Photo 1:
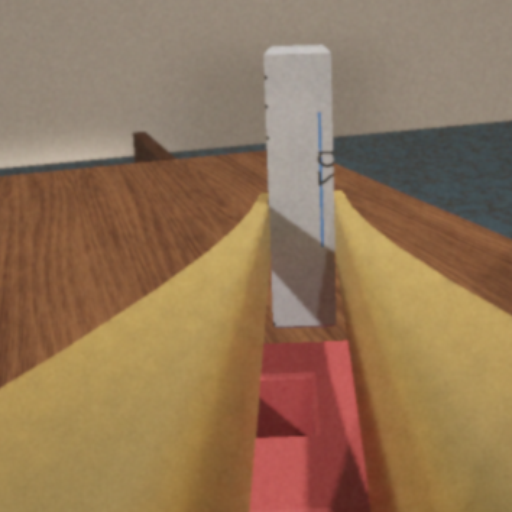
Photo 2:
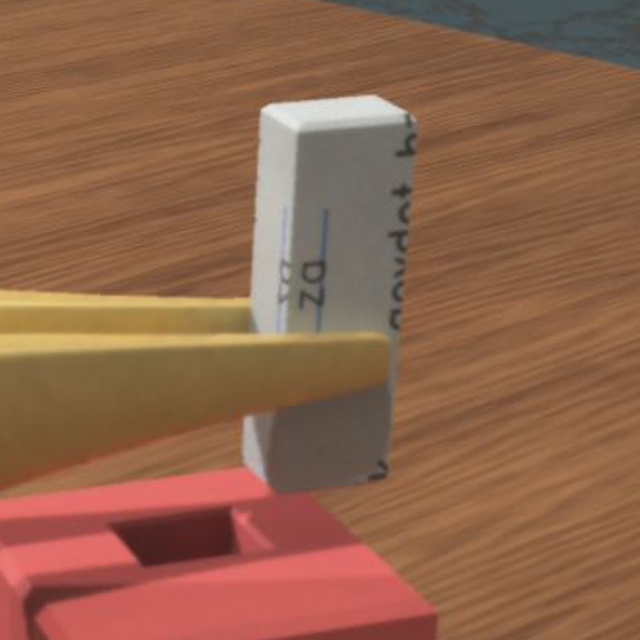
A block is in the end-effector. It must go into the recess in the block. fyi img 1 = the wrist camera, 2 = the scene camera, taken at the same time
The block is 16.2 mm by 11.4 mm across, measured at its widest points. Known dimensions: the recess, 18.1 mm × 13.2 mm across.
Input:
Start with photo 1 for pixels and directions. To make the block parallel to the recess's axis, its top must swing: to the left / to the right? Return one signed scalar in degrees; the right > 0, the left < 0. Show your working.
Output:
Tip at (304, 311)
50 mm back along its center line: (297, 50)
If it were straight, that would be at (297, 50)
The difference has a component of 0.0 px to the right
At about 5.49 px/mm, that's 0.0 / 5.49 = 0.0 mm
Its top leans asin(0.0 / 50) = 0° that way
Answer: 0
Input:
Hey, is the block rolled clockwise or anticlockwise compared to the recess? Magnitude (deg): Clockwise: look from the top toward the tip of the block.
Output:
clockwise, 1°
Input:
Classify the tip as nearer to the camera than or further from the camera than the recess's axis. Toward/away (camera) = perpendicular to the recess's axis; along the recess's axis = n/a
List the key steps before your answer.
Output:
Photo 1: tip at (304, 311), recess at (274, 402)
Photo 2: tip at (313, 475), recess at (189, 535)
Let g be the gap along the axis, d the offset away from photo 1's camera, and s the offset to the right in photo 1
s ≈ 5.9 mm
In photo 1 it looks 16.0 mm out along the axis: 0.86 g + 0.51 d - 0.01 s = 16.0
In photo 2 it looks 16.4 mm across the axis (right is positive): 0.91 d + 0.41 s = 16.4
Solving: g = 9.6 mm, d = 15.4 mm
Answer: further
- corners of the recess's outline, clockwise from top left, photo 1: (239, 377), (311, 374), (315, 433), (231, 436)
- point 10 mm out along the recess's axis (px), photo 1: (272, 348)
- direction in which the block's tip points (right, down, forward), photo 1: [0.03, 0.99, 0.14]
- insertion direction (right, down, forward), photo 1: [0.03, 0.99, 0.14]
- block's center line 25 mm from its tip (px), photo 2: (325, 301)
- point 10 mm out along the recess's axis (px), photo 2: (192, 470)
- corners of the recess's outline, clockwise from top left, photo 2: (112, 524), (230, 508), (269, 546), (146, 564)
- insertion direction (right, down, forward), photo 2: [0.01, 0.89, 0.45]
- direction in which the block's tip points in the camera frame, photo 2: [0.01, 0.89, 0.45]
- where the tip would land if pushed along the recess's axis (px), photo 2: (308, 538)
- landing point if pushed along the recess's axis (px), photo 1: (305, 357)
